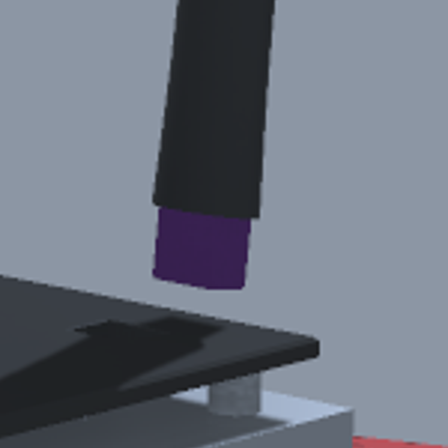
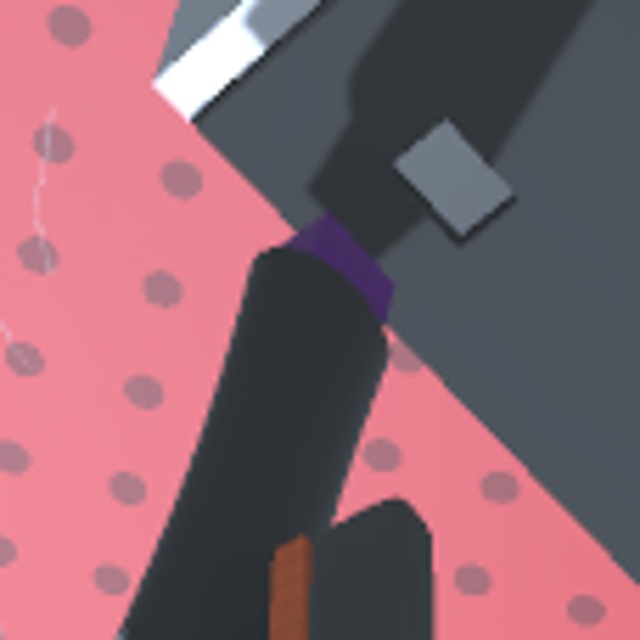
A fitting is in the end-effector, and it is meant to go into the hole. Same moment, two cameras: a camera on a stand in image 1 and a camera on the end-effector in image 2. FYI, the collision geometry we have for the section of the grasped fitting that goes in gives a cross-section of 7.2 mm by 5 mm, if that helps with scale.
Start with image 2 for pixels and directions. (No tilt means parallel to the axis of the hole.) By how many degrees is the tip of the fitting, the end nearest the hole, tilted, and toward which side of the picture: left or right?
5.2° to the right

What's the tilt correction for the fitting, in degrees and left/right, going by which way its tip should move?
5.2° left

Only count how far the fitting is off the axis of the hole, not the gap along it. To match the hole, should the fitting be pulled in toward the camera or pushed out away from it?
Pulled in

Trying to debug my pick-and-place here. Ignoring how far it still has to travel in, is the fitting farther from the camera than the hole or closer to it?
Farther

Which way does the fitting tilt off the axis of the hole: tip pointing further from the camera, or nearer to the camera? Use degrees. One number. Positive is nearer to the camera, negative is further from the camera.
5.8

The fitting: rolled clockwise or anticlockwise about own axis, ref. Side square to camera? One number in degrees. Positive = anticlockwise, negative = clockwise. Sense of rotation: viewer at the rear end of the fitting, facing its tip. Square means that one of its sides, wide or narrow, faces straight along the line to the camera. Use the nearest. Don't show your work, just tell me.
-32.2

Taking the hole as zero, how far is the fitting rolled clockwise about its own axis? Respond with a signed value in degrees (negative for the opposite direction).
1.2

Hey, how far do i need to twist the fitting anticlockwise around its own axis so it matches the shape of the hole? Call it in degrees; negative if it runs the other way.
1.2
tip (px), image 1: (198, 284)
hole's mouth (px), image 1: (117, 330)
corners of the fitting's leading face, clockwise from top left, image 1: (152, 278), (187, 278), (244, 289), (209, 289)
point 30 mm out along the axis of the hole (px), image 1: (118, 6)
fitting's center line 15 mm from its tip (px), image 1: (214, 123)
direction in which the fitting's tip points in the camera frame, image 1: [-0.10, 0.97, 0.22]
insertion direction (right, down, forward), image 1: [-0.01, 0.95, 0.32]
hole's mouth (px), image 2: (453, 184)
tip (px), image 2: (336, 264)
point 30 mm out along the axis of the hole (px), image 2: (438, 384)
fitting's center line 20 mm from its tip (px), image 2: (285, 421)
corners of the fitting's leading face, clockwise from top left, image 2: (275, 246), (327, 208), (396, 282), (344, 319)
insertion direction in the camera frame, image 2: [0.01, -0.60, 0.80]
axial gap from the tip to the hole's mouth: 3.3 mm
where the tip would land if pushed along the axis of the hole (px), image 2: (339, 244)
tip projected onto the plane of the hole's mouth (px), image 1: (198, 318)
